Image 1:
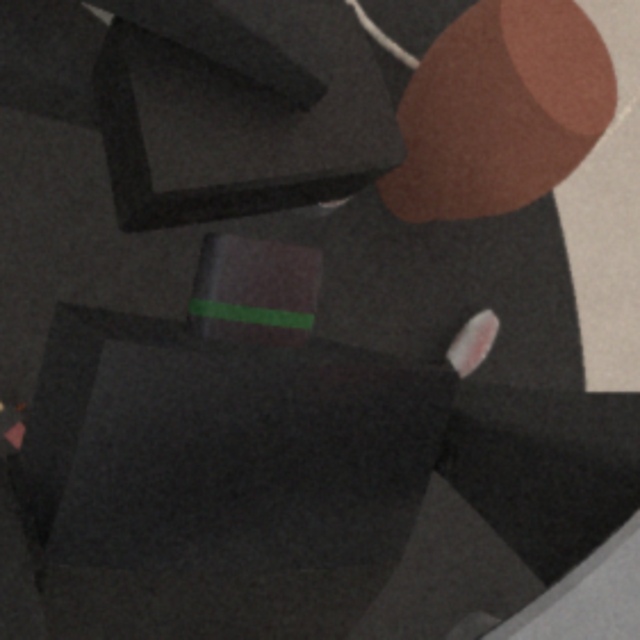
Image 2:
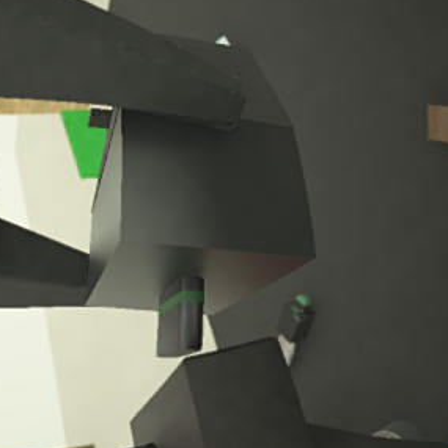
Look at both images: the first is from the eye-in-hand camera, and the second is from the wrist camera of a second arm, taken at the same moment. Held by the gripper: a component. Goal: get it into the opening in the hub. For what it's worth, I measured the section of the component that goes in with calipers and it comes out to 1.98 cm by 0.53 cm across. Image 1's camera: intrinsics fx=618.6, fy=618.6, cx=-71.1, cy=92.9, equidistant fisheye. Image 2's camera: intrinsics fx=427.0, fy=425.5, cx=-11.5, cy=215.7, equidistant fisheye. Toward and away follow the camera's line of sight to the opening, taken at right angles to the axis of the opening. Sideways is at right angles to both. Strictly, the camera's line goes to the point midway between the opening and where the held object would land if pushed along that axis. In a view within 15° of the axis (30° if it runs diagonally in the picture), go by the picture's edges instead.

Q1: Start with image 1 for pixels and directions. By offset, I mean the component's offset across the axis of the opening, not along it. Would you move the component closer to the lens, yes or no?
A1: No
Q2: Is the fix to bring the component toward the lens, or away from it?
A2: Away from the lens, 3 mm.
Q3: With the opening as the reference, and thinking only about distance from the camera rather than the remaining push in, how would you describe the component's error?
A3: Closer to the camera than the target
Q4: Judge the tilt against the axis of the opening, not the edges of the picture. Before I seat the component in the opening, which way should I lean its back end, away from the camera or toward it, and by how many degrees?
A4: Toward the camera, by 4 degrees.
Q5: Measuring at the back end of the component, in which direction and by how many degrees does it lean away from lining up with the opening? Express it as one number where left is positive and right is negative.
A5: +21°
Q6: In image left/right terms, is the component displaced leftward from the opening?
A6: No
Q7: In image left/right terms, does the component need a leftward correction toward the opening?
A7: Yes
